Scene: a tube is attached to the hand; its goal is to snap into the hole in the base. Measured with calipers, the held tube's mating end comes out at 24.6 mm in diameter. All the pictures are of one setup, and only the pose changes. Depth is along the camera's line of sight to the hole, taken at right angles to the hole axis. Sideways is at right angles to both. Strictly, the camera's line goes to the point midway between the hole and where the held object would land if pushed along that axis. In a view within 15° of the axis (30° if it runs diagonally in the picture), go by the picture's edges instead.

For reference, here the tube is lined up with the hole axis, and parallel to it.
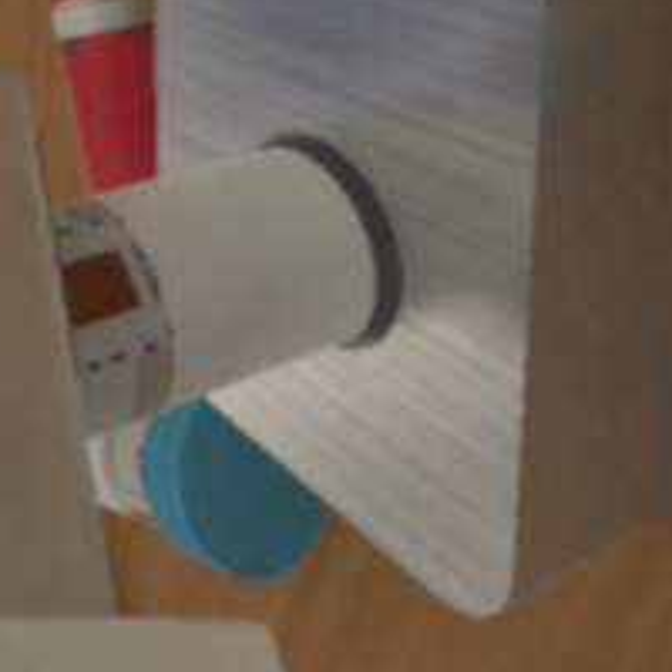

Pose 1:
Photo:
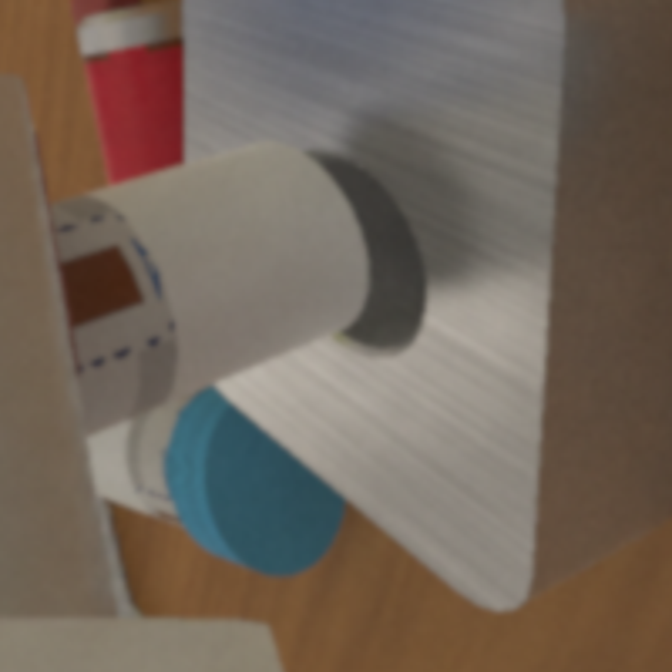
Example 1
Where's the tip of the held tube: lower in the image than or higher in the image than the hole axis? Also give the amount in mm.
3.8 mm higher
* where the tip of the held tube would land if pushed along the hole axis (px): [348, 217]
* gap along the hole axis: 9.0 mm

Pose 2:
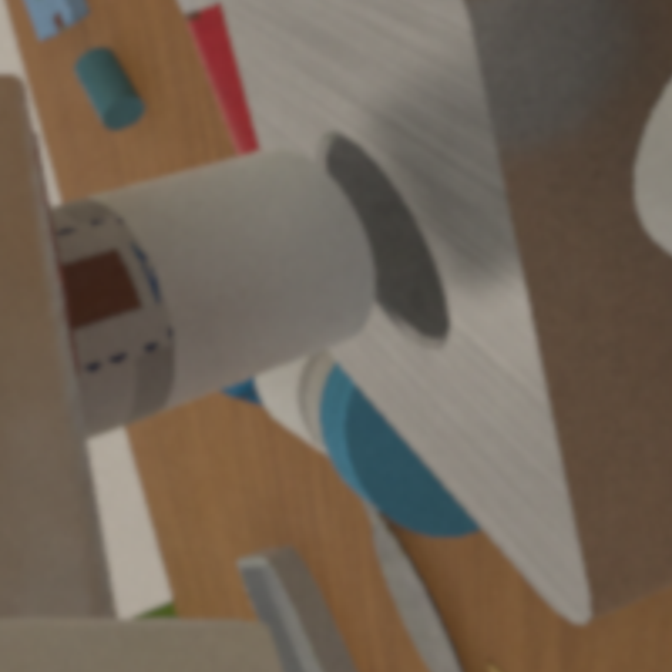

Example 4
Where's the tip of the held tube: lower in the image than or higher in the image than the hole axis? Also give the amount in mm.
2.6 mm higher
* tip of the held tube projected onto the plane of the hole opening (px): [359, 221]
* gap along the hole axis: 7.6 mm

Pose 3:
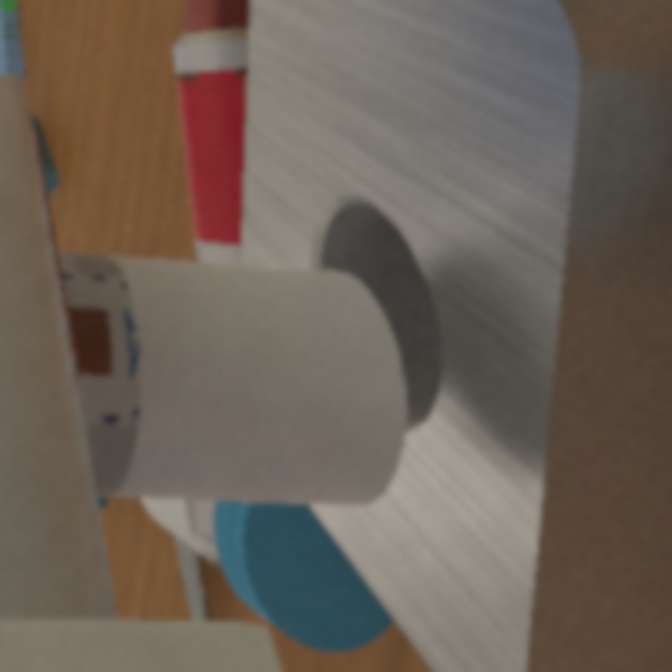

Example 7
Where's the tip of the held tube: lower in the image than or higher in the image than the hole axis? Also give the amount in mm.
7.8 mm lower
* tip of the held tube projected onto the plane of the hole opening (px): [416, 374]
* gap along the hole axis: 8.4 mm

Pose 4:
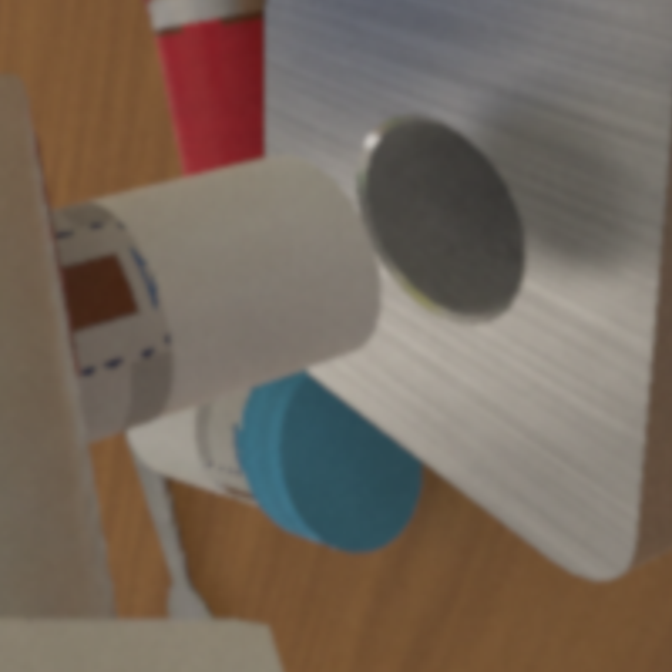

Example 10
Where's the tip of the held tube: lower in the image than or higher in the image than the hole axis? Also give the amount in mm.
0.2 mm higher
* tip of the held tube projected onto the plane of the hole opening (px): [433, 216]
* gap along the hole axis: 20.3 mm

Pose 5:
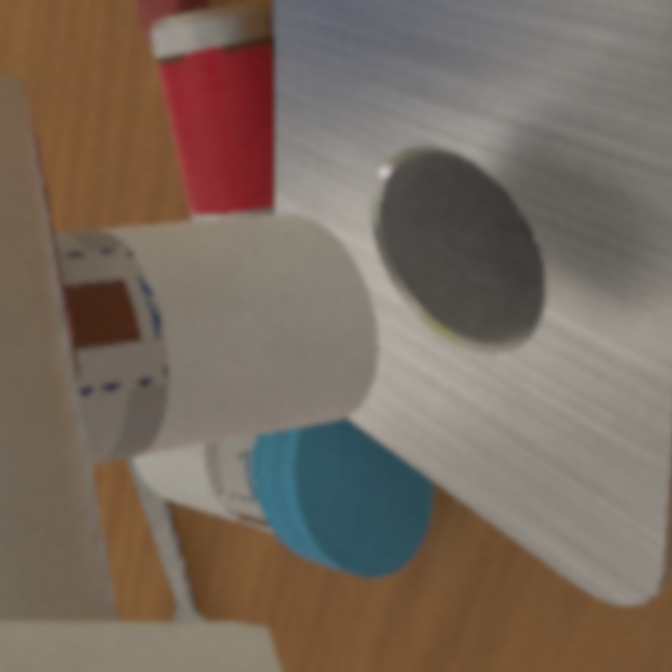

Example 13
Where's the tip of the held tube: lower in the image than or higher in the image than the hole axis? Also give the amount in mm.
1.7 mm lower
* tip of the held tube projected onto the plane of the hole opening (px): [448, 263]
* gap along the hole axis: 24.5 mm
